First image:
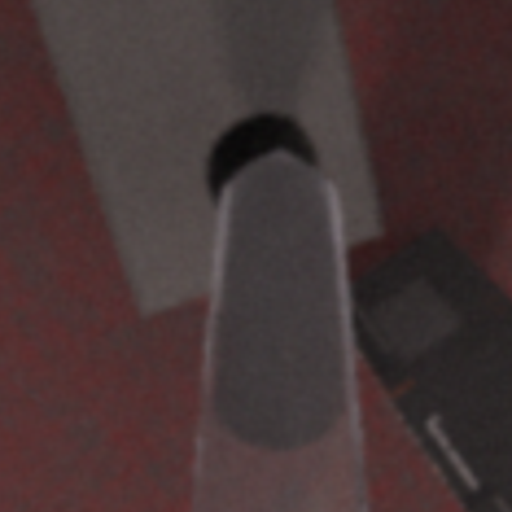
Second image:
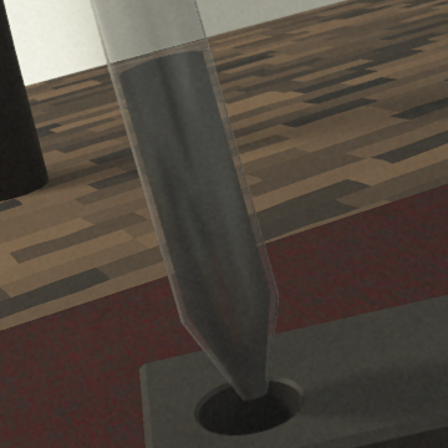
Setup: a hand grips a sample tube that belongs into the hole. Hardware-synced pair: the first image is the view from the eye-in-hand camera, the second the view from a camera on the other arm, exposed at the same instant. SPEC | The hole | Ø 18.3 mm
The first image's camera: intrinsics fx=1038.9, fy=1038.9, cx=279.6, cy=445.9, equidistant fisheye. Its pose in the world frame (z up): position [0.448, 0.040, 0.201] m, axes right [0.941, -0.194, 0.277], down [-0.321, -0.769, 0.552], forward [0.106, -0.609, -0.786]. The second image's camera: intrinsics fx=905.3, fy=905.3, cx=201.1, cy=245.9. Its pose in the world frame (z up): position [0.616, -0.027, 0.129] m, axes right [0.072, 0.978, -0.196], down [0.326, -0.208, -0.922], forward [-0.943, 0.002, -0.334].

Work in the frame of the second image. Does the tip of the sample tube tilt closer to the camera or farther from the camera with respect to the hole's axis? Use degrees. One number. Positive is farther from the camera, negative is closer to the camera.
-17
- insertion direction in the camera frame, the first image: [-0.28, -0.55, 0.79]
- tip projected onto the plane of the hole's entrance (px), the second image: (257, 408)
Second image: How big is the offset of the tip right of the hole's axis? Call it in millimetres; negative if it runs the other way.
1.3
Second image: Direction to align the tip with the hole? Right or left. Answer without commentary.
left
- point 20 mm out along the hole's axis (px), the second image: (227, 300)
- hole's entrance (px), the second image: (249, 403)
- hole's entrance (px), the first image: (264, 169)
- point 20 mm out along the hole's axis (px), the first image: (300, 214)
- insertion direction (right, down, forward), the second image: [0.20, 0.92, 0.33]
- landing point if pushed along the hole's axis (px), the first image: (275, 158)
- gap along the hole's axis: 2.5 mm
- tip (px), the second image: (255, 395)
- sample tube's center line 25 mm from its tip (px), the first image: (279, 245)
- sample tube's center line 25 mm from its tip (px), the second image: (215, 256)
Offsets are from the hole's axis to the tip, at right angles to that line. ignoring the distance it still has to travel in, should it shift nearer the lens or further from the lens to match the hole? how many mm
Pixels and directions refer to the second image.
further from the lens, 2.1 mm
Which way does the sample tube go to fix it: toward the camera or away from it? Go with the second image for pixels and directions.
Away from the camera, 2.1 mm.
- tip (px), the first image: (279, 163)
